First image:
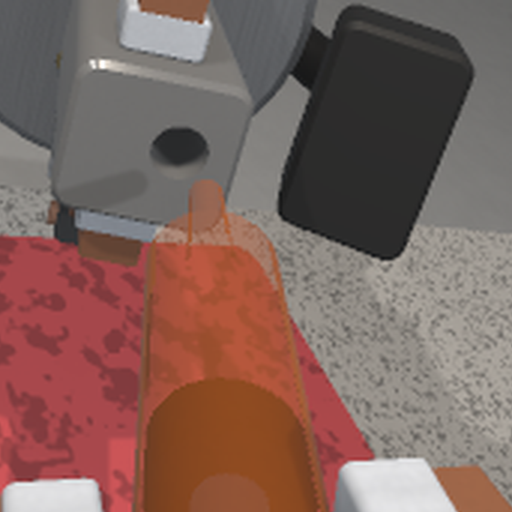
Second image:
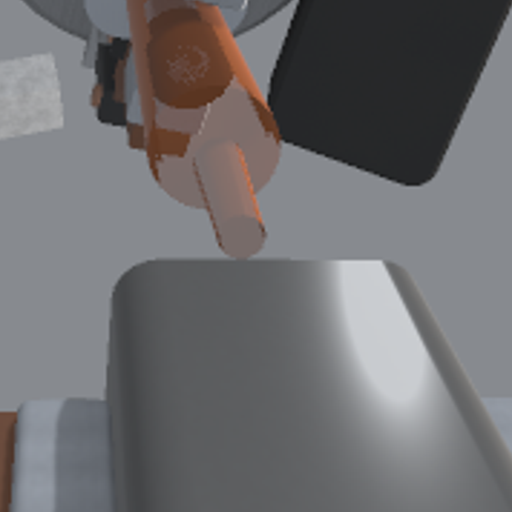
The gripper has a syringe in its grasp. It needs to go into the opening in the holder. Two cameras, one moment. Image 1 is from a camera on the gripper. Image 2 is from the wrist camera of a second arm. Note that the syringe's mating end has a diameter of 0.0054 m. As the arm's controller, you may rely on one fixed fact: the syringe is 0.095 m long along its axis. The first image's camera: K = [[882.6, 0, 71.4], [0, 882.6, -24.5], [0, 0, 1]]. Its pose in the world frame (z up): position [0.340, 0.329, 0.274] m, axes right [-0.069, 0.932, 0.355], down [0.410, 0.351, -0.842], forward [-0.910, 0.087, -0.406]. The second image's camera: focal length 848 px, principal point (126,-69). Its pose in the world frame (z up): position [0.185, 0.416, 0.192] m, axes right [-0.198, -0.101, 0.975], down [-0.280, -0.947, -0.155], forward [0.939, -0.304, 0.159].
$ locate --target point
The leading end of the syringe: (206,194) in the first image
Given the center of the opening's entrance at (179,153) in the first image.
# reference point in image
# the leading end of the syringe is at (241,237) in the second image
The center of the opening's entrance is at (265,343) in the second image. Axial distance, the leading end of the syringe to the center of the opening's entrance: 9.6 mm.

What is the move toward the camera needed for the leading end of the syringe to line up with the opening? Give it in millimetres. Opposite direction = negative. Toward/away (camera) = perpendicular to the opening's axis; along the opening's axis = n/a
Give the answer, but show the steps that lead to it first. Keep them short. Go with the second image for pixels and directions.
The second image: tip at (241,237), opening at (265,343)
The first image: tip at (206,194), opening at (179,153)
Let g be the gap along the axis, d the offset away from the second image's camera, and s the offset to the right in the second image
s ≈ 0.6 mm
In the second image it looks 8.6 mm out along the axis: 0.71 g - 0.71 d = 8.6
In the first image it looks 2.3 mm across the axis (right is positive): -0.73 d + 0.69 s = 2.3
Solving: g = 9.5 mm, d = -2.6 mm
Final answer: -2.6
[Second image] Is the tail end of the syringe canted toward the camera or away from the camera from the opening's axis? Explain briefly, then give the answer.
Tip at (241,237)
50 mm back along its center line: (183,49)
If it were straight, that would be at (175,17)
The difference has a component of 32.1 px away from the camera
At about 6.21 px/mm, that's 32.1 / 6.21 = 5.2 mm
Its tail end leans asin(5.2 / 50) = 6° that way, so its tip points toward the camera
Final answer: away
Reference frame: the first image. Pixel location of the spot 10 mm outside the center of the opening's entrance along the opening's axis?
(186,190)
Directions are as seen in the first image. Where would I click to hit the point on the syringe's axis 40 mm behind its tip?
(222,416)
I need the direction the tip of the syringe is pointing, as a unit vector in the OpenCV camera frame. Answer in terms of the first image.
[0.11, -0.24, 0.96]
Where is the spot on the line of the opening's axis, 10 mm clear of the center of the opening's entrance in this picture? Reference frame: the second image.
(240,259)
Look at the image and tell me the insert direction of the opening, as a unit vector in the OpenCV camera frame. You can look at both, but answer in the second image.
[0.06, 0.30, -0.95]
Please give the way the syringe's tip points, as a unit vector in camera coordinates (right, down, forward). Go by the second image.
[0.04, 0.20, -0.98]
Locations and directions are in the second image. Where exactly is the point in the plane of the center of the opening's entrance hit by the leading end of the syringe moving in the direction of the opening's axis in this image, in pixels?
(265,315)
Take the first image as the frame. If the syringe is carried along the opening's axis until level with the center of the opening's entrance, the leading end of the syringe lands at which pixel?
(197,158)
